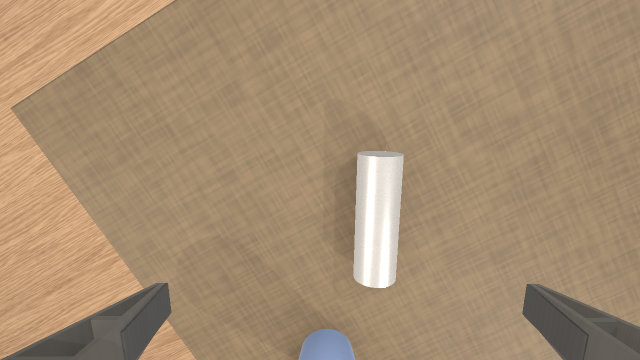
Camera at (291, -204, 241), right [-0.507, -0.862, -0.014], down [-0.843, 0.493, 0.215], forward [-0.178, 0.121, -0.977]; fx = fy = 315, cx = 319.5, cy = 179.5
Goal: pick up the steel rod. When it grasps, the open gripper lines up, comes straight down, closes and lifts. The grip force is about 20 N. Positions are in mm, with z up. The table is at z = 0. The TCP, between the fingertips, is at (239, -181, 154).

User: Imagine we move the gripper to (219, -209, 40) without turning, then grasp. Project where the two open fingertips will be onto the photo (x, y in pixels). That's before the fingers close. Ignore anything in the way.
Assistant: (302, 203) and (467, 203)

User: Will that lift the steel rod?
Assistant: No.

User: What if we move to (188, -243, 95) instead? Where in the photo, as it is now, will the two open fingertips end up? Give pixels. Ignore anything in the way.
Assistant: (387, 254) and (610, 254)

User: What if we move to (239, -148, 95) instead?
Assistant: (172, 260) and (388, 260)
